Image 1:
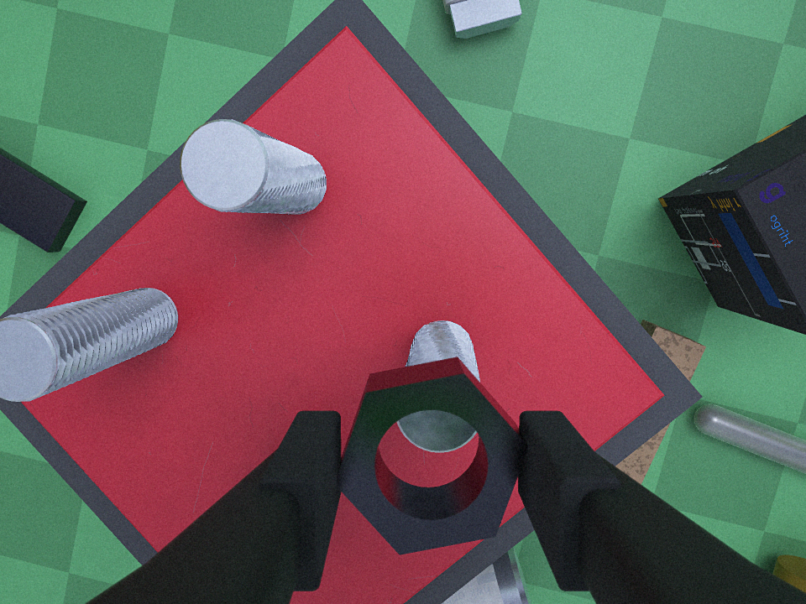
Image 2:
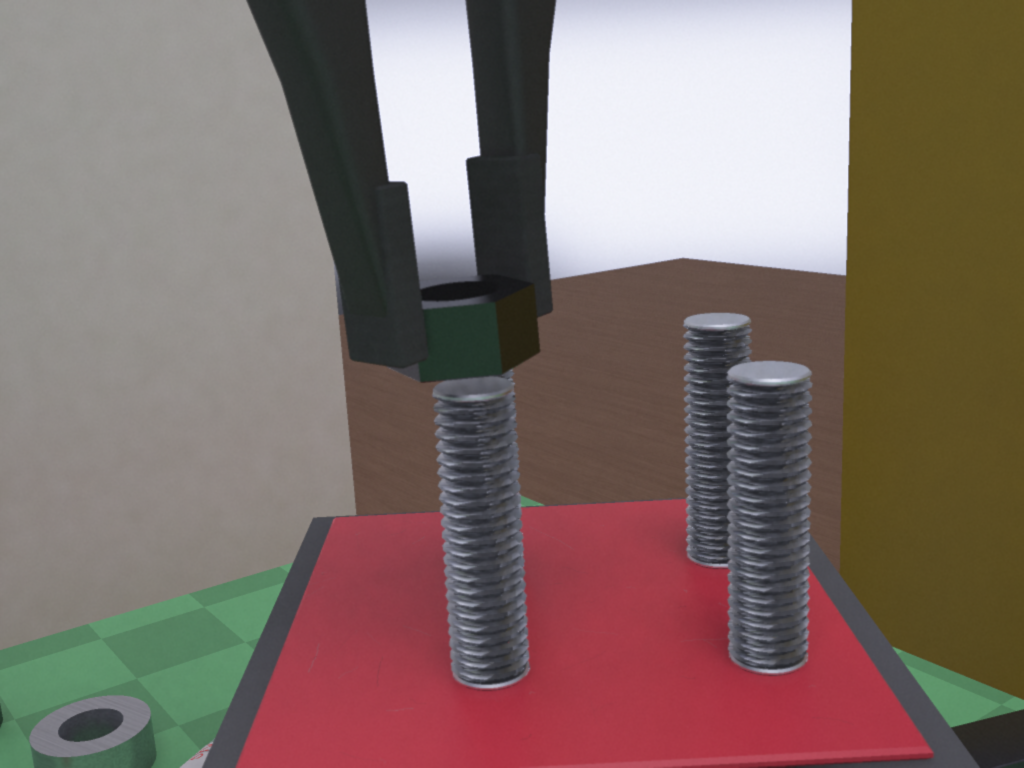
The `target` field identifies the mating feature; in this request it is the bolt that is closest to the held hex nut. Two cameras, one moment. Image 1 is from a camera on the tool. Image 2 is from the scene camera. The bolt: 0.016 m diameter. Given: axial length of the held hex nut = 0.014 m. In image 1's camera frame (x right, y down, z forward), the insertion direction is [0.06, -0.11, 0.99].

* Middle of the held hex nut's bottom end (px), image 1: x=428, y=438
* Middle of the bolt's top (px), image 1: x=438, y=410
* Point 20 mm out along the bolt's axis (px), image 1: x=436, y=445
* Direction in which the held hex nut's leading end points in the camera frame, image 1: [0.00, -0.11, 0.99]
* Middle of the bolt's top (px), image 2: x=473, y=385
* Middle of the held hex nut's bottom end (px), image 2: x=463, y=360
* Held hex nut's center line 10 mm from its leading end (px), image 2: x=457, y=309
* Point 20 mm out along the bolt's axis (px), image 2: x=466, y=280
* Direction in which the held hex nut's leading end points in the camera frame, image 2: [0.09, 0.95, 0.29]
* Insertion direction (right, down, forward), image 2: [0.05, 0.97, 0.24]
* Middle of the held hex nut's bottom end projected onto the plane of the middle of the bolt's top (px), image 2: x=464, y=381
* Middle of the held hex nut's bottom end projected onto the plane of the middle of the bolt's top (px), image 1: x=428, y=431

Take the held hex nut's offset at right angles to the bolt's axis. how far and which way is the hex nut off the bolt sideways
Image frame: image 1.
1 mm left

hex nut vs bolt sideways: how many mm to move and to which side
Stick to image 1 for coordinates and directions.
1 mm, right

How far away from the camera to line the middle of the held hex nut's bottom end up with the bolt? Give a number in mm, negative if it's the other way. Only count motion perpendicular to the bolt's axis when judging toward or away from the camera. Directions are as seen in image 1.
-4

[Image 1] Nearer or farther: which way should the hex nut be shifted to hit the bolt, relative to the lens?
Nearer

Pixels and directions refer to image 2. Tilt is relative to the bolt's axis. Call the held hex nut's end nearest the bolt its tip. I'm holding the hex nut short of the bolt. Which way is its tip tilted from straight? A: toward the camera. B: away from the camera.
B
